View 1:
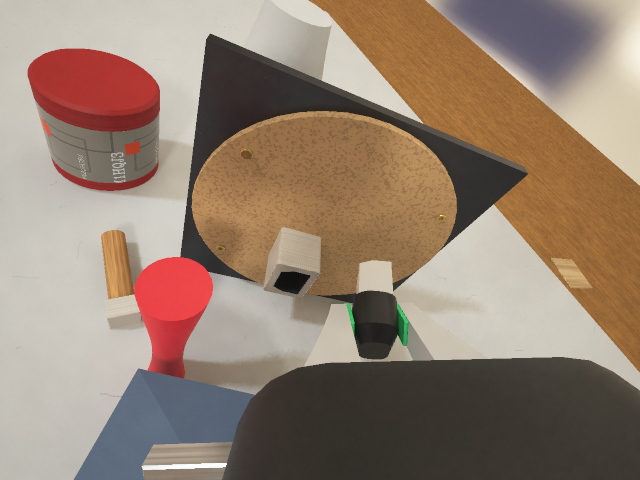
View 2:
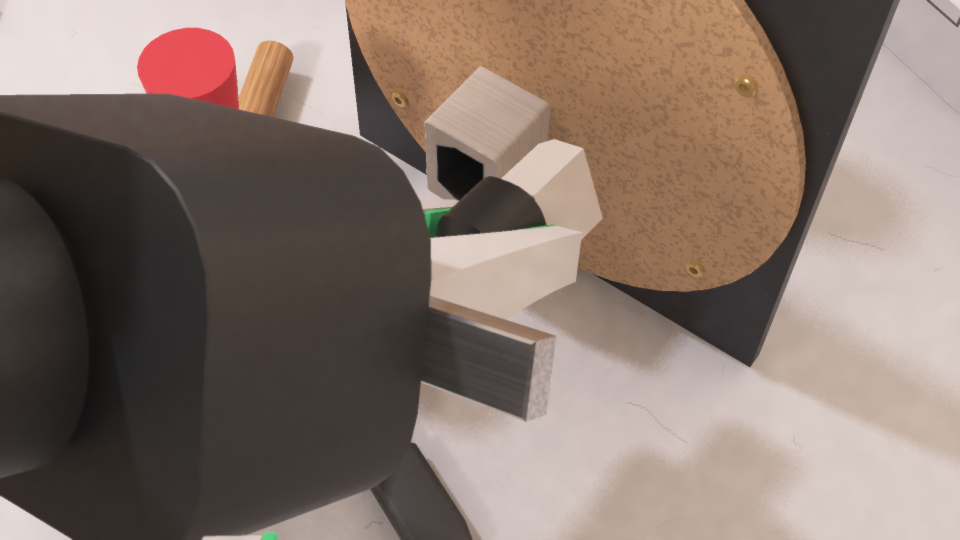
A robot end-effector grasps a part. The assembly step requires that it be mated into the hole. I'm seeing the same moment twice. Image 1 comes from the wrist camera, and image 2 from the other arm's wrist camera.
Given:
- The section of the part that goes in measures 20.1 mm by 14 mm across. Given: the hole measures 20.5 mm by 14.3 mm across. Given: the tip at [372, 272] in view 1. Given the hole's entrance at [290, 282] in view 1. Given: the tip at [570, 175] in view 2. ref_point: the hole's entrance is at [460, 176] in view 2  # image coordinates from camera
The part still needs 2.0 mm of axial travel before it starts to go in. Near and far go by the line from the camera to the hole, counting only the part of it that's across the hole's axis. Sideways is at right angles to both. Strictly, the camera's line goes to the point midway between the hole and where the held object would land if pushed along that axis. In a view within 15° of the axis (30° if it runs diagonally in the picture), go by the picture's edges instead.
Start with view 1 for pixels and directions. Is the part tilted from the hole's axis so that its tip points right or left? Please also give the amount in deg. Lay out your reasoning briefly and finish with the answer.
Tip at [372, 272]
30 mm back along its center line: [373, 332]
If it were straight, that would be at [378, 333]
The difference has a component of 5.1 px left
At about 2.42 px/mm, that's 5.1 / 2.42 = 2.1 mm
Its tail end leans asin(2.1 / 30) = 4° that way, so its tip points right
So: Right, 4°
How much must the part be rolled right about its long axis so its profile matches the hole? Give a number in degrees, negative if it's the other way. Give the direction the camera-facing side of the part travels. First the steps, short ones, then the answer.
Across its tip, its midline runs from [358, 271] to [387, 274]
Matched to the hole, that would run from [359, 268] to [385, 277]
So it's rolled about 22° left
So: 22
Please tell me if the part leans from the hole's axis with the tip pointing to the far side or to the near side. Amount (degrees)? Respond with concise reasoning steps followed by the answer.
Tip at [372, 272]
30 mm back along its center line: [373, 332]
If it were straight, that would be at [378, 333]
The difference has a component of 0.9 px to the near side
At about 1.02 px/mm, that's 0.9 / 1.02 = 0.9 mm
Its tail end leans asin(0.9 / 30) = 2° that way, so its tip points to the far side
So: Far side, 2°
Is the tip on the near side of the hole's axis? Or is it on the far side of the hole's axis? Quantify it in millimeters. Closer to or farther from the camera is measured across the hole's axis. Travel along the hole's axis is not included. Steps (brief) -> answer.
View 1: tip at [372, 272], hole at [290, 282]
View 2: tip at [570, 175], hole at [460, 176]
Let g be the gap along the axis, d the offset away from view 1's camera, and s the offset to the right in view 1
s ≈ 40.4 mm
In view 1 it looks -7.5 mm out along the axis: 0.85 g + 0.51 d - 0.07 s = -7.5
In view 2 it looks 17.6 mm across the axis (right is positive): 0.75 d + 0.66 s = 17.6
Solving: g = 1.8 mm, d = -12.1 mm
So: Near side, 12.1 mm
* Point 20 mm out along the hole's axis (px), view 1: [287, 318]
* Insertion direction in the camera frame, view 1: [0.01, -0.77, 0.64]
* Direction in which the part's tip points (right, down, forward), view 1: [0.08, -0.75, 0.66]
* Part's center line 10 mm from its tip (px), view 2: [541, 202]
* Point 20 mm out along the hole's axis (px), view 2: [410, 228]
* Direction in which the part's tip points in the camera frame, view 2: [0.65, -0.63, 0.43]
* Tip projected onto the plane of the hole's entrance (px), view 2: [575, 169]
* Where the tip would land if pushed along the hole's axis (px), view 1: [372, 269]
